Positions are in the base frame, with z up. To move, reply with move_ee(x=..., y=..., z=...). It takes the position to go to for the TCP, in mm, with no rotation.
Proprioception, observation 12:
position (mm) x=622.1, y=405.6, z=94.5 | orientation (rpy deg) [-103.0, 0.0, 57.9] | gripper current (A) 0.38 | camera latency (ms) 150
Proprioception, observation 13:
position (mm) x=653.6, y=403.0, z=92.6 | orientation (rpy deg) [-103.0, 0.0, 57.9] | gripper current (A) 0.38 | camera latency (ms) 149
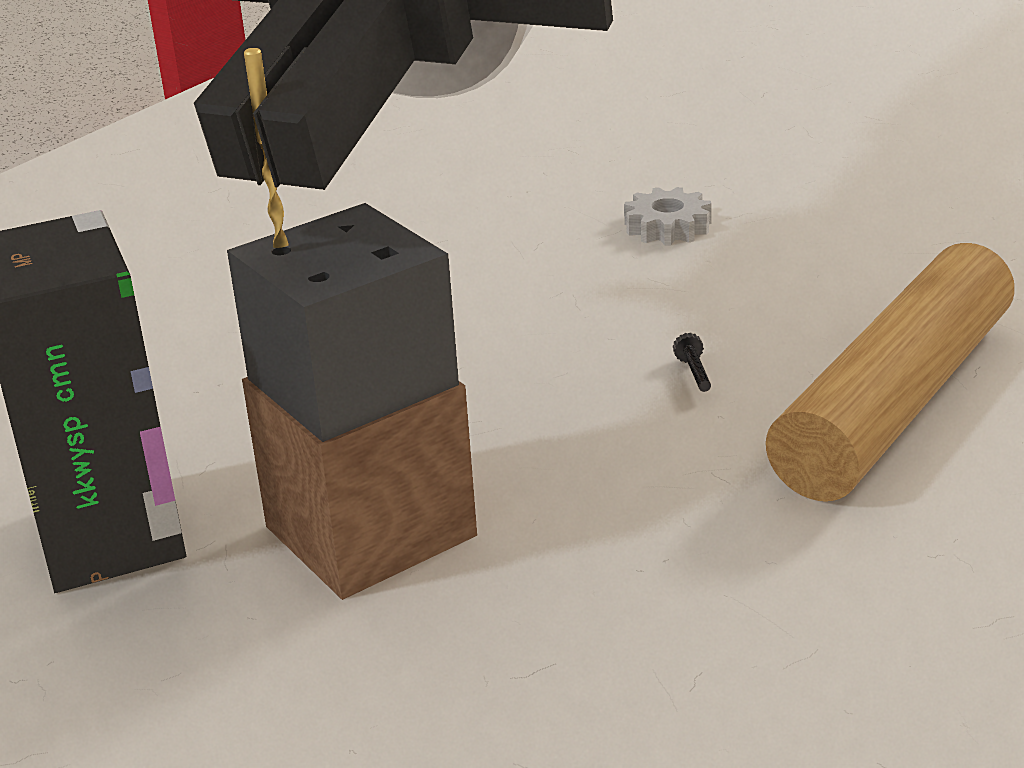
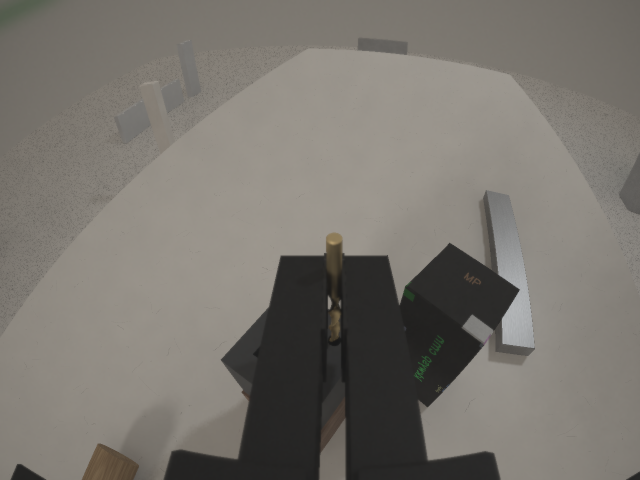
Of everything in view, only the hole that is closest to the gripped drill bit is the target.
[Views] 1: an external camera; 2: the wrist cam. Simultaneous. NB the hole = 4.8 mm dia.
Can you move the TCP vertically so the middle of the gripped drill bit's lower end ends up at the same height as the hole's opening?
move_ee(x=653.6, y=403.0, z=91.2)

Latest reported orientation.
[-103.0, 0.0, 57.9]
